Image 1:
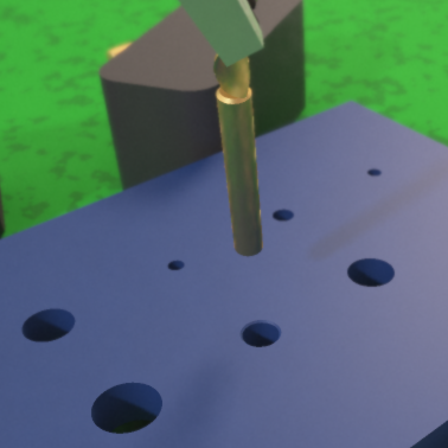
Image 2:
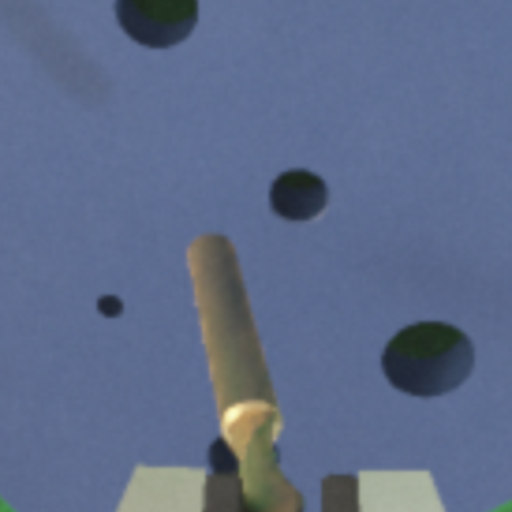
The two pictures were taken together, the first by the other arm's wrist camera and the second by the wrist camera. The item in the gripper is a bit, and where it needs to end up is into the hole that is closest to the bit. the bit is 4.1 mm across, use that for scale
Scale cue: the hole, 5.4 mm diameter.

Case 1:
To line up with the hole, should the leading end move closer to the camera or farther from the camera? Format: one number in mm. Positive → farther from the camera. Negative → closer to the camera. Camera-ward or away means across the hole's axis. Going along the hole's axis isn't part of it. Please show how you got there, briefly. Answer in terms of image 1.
Image 1: leading end at x=248, y=247, hole at x=260, y=333
Image 2: leading end at x=211, y=251, hole at x=298, y=196
Let g be the gap along the axis, d the offset away from image 1's camera, and s the offset to the right in image 1
s ≈ -0.7 mm
In image 1 it looks 12.2 mm out along the axis: 0.75 g + 0.66 d = 12.2
In image 2 it looks -7.1 mm across the axis (right is positive): -1.0 d - 0.05 s = -7.1
Solving: g = 10.0 mm, d = 7.1 mm
Answer: -7.1
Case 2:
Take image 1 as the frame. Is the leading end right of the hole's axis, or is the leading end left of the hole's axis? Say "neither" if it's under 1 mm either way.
neither
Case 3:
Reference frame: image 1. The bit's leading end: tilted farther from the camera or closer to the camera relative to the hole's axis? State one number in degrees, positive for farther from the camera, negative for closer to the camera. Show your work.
Leading end at x=248, y=247
20 mm back along its center line: x=237, y=132
If it were straight, that would be at x=237, y=116
The difference has a component of 14.0 px closer to the camera
At about 3.71 px/mm, that's 14.0 / 3.71 = 3.8 mm
Its back end leans asin(3.8 / 20) = 11° that way, so its leading end points farther from the camera
Answer: 11
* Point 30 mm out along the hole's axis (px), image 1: x=245, y=142
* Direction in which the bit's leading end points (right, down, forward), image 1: [-0.02, 0.60, 0.80]
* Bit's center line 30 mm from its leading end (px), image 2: x=261, y=463
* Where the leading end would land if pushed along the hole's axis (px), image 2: x=220, y=202
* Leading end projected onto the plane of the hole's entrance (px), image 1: x=253, y=302
